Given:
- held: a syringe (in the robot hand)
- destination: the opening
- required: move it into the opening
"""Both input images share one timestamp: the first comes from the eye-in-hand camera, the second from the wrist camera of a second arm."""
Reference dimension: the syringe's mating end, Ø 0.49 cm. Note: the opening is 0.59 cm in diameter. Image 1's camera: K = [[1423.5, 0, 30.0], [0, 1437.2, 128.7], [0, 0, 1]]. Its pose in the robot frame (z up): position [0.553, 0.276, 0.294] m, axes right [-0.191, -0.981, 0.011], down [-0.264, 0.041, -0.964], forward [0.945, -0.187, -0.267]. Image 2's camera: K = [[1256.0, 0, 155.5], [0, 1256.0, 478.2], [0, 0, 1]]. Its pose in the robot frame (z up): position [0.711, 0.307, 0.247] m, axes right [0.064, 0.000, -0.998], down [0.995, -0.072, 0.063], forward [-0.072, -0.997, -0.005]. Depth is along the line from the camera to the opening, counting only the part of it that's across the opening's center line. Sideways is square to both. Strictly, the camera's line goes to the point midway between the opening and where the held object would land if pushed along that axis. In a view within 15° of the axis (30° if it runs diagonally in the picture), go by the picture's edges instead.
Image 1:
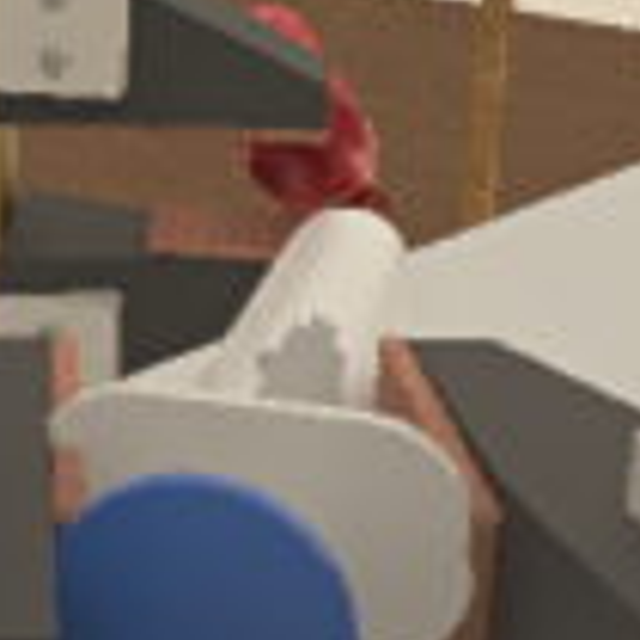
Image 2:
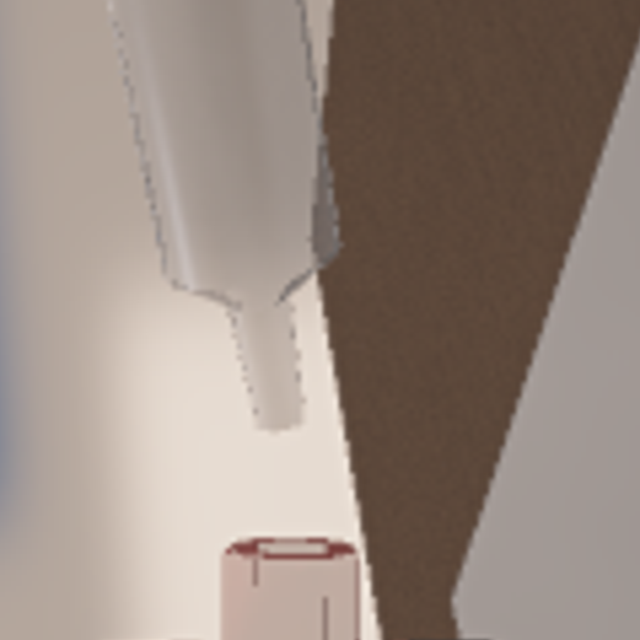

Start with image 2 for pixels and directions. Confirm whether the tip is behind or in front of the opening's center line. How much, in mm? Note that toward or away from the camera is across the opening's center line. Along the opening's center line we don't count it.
1.2 mm in front

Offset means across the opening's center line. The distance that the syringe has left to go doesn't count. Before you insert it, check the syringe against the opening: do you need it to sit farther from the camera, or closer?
Farther

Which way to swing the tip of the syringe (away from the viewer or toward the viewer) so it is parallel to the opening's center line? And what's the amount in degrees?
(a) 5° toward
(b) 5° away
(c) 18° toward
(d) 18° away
c

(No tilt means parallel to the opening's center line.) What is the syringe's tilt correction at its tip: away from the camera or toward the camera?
The tip needs 18° toward the camera.

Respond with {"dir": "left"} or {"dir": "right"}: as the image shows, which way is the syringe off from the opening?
{"dir": "left"}

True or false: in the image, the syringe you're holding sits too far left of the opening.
True

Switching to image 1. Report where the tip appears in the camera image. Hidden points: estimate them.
(355, 245)

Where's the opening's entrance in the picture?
(346, 221)

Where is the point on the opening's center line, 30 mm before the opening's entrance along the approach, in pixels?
(403, 331)

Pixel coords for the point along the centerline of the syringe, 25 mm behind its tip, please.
(336, 291)

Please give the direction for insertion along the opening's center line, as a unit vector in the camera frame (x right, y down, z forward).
[0.01, -0.32, 0.95]

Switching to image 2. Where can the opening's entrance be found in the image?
(292, 547)

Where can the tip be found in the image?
(280, 421)

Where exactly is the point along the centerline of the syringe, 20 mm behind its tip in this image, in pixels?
(235, 170)

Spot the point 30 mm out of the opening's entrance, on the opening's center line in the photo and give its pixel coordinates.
(294, 167)

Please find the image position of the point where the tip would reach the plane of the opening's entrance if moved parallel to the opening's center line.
(280, 550)

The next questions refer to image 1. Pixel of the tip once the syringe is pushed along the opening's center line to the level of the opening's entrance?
(338, 212)
